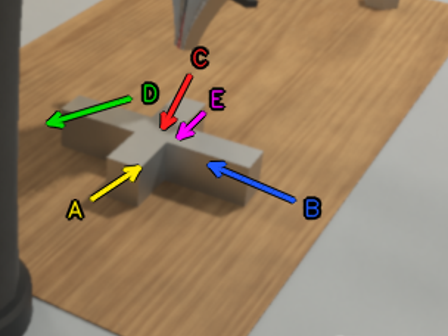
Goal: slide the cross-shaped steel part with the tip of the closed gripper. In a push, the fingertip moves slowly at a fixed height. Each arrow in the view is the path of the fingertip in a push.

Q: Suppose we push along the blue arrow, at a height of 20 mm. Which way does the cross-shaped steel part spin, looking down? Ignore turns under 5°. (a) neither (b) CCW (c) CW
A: a
